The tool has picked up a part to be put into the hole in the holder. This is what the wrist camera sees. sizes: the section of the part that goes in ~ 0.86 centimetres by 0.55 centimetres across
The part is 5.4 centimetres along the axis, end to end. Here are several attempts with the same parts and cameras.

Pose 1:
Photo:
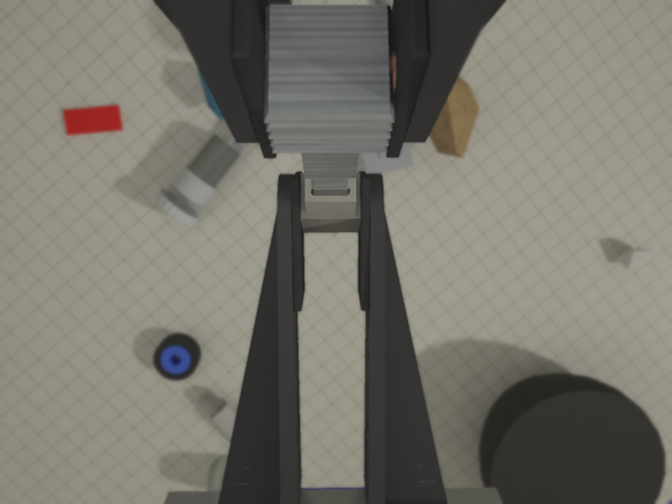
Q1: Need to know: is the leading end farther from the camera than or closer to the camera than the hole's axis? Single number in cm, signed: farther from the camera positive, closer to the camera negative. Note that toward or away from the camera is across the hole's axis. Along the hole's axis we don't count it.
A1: 0.0

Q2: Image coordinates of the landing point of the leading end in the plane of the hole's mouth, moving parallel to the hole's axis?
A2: x=330, y=183

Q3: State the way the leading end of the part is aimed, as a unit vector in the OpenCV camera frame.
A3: [-0.01, 0.20, 0.98]

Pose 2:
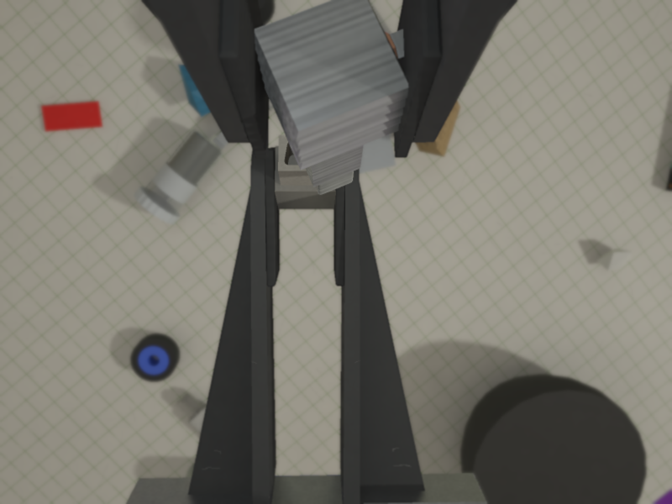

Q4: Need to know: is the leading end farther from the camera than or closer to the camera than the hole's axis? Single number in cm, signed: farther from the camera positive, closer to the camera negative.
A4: -0.6

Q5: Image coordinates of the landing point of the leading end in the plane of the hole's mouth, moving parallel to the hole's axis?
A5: x=331, y=179

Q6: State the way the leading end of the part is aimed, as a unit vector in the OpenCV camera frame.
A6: [-0.01, 0.20, 0.98]

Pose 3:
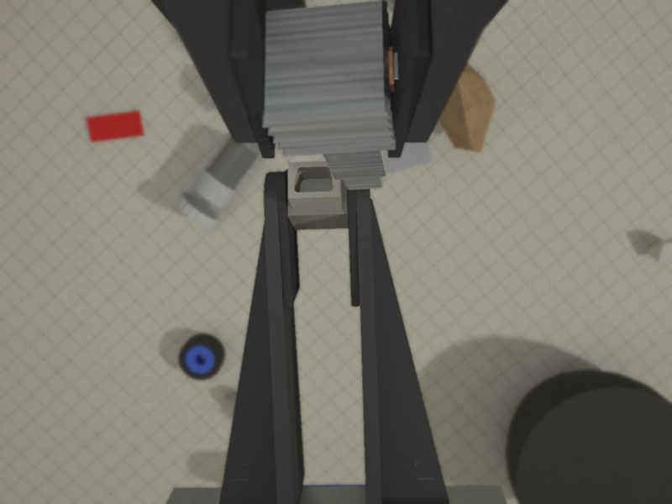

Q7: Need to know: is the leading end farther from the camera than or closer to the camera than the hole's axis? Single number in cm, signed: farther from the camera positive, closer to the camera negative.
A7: -0.3

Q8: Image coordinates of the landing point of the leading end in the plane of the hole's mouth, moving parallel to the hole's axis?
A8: x=365, y=182

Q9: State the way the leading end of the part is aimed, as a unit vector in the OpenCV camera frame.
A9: [0.15, 0.19, 0.97]

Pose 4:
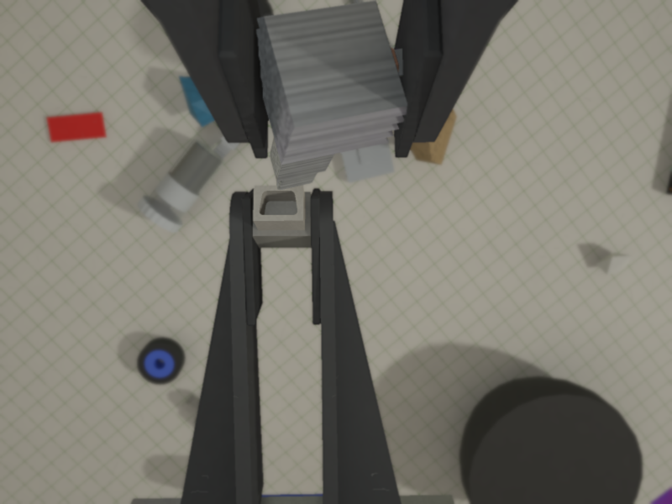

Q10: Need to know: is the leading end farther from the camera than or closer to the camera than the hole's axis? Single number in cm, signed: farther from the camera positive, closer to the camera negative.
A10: 0.3

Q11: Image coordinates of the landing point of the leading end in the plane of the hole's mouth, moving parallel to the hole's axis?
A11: x=295, y=188

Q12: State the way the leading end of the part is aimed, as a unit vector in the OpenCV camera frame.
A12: [-0.19, 0.18, 0.96]

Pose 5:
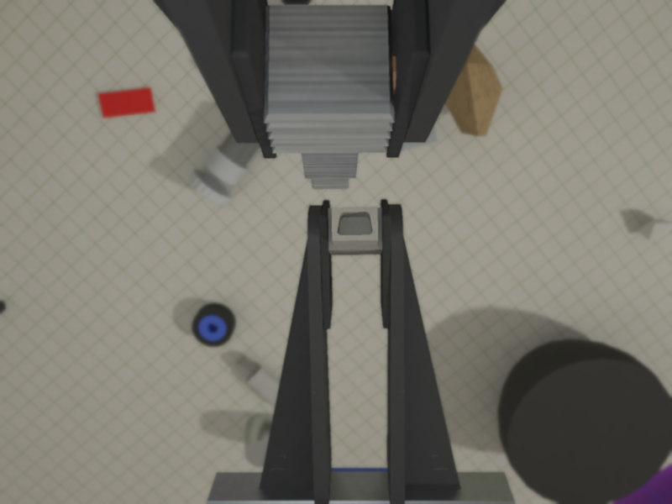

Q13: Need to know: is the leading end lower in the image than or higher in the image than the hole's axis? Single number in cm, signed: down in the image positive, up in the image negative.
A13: -0.7

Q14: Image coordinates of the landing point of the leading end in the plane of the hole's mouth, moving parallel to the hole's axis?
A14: x=334, y=196

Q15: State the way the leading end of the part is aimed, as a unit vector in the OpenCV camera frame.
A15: [-0.01, 0.20, 0.98]
